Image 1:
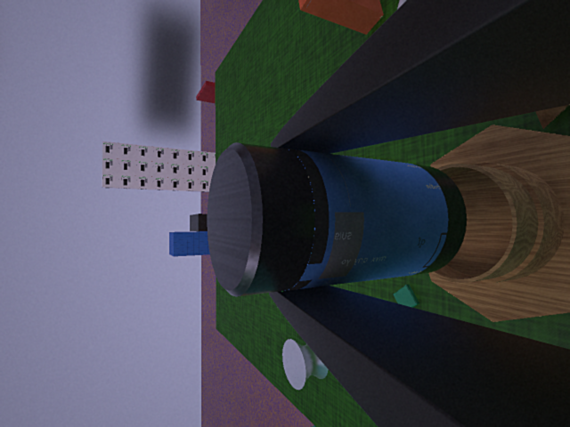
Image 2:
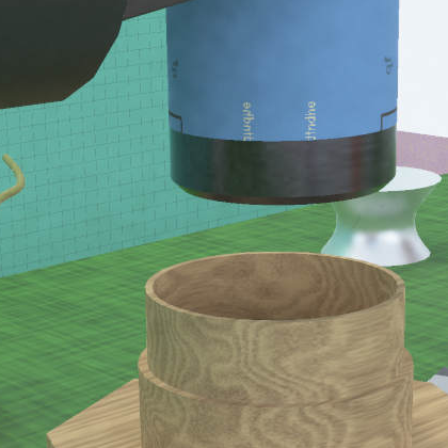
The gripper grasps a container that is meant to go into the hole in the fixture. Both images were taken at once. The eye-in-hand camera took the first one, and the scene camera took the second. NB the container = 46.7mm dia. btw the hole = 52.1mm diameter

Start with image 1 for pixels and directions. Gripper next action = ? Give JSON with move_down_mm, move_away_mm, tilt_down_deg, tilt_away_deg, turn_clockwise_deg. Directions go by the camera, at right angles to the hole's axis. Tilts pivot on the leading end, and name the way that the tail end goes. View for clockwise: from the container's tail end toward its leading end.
{"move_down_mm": 1.7, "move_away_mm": -0.9, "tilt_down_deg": 0, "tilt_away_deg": 0, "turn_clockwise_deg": 0}
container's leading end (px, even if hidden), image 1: [417, 219]
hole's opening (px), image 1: [451, 222]
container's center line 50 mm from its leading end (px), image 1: [323, 219]
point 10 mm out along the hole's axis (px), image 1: [437, 223]
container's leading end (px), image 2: [282, 183]
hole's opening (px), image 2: [273, 283]
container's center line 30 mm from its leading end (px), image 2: [281, 38]
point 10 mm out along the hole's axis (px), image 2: [273, 238]
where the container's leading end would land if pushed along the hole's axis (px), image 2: [282, 284]
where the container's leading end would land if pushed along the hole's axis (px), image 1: [449, 219]
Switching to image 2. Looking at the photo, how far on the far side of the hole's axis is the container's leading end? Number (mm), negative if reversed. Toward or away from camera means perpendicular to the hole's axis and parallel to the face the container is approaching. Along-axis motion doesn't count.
-1
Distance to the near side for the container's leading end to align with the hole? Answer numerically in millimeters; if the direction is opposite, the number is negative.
-1
